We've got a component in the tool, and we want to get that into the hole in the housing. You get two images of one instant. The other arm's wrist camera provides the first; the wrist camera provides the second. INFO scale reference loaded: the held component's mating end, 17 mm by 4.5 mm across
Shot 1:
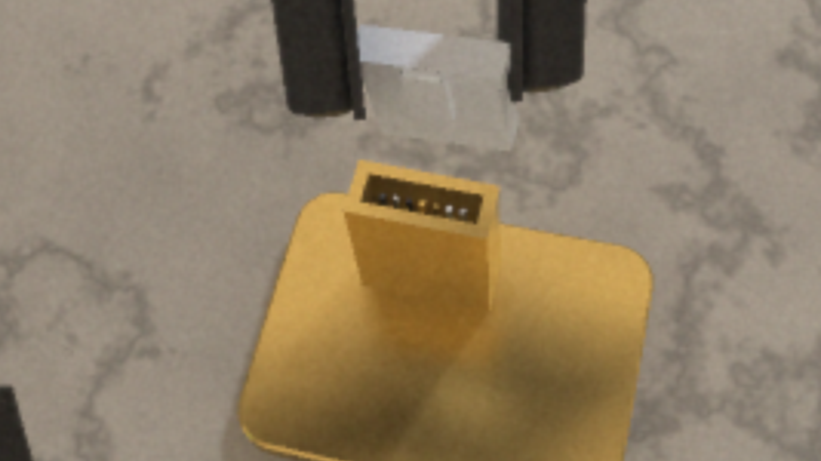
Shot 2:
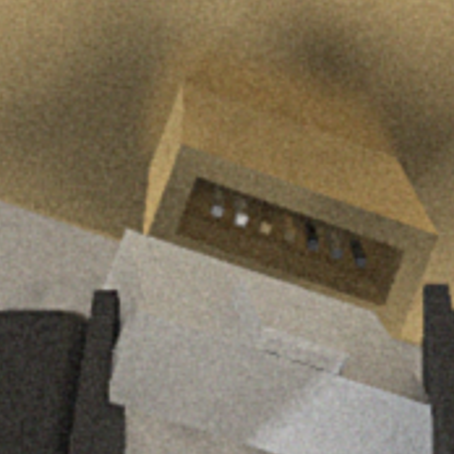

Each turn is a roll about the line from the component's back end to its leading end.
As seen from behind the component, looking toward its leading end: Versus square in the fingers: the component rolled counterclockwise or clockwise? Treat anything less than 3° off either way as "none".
Clockwise

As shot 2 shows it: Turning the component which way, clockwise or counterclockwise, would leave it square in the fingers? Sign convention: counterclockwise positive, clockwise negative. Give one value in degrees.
22.5
